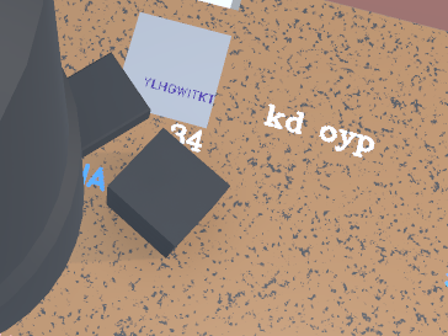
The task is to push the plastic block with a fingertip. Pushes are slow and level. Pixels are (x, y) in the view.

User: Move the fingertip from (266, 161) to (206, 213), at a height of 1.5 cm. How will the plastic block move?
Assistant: It slides, and turns clockwise by about 20° (seen from above).
